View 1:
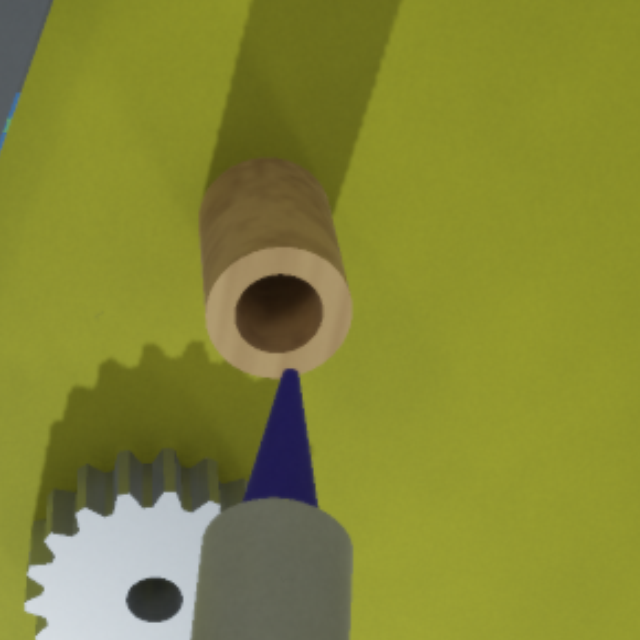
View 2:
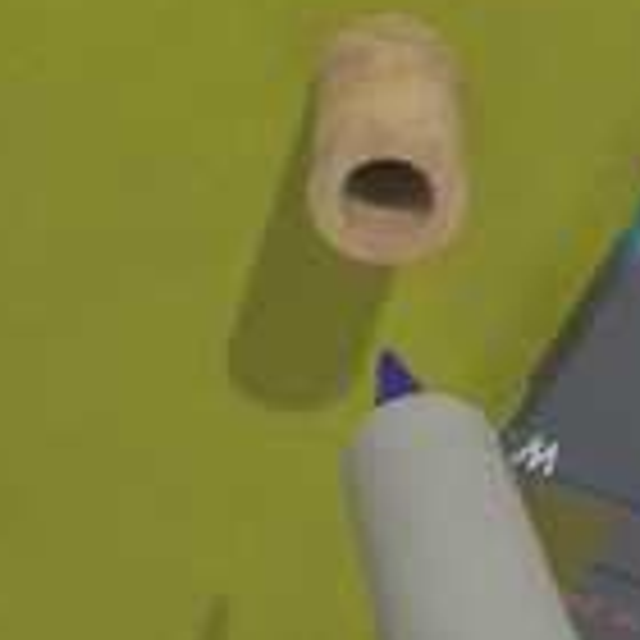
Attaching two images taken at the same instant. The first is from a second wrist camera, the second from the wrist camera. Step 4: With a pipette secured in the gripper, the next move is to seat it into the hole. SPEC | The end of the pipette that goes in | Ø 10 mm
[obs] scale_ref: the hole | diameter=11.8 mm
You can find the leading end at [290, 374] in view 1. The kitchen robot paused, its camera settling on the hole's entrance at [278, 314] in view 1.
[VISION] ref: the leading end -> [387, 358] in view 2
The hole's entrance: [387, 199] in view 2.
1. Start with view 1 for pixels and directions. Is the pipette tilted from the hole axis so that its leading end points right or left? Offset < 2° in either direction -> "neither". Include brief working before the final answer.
Leading end at [290, 374]
30 mm back along its center line: [275, 566]
If it were straight, that would be at [312, 515]
The difference has a component of 45.2 px left
At about 9.48 px/mm, that's 45.2 / 9.48 = 4.8 mm
Its back end leans asin(4.8 / 30) = 9° that way, so its leading end points right
Answer: Right
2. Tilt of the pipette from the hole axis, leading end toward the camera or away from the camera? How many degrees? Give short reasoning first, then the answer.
Leading end at [290, 374]
30 mm back along its center line: [275, 566]
If it were straight, that would be at [312, 515]
The difference has a component of 50.9 px away from the camera
At about 7.72 px/mm, that's 50.9 / 7.72 = 6.6 mm
Its back end leans asin(6.6 / 30) = 13° that way, so its leading end points toward the camera
Answer: 13° toward
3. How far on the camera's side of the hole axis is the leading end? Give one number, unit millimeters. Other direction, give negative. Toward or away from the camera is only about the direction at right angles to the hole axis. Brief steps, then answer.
View 1: leading end at [290, 374], hole at [278, 314]
View 2: leading end at [387, 358], hole at [387, 199]
Let g be the gap along the axis, d the offset away from view 1's camera, and s the offset to the right in view 1
s ≈ 0.3 mm
In view 1 it looks 7.2 mm out along the axis: 0.47 g + 0.88 d = 7.2
In view 2 it looks 18.2 mm out along the axis: 0.54 g - 0.83 d + 0.11 s = 18.2
Solving: g = 25.4 mm, d = -5.4 mm
Answer: 5.4
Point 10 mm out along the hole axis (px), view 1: [284, 350]
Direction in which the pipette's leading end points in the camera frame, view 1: [0.12, -0.74, 0.67]
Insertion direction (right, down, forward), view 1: [0.00, -0.55, 0.83]
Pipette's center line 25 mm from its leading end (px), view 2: [417, 455]
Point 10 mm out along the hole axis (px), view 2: [386, 244]
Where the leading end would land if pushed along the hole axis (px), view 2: [389, 234]
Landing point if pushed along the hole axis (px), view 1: [275, 278]
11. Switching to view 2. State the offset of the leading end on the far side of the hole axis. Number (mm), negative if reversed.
5.2
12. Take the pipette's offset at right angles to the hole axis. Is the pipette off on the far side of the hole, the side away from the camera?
Yes
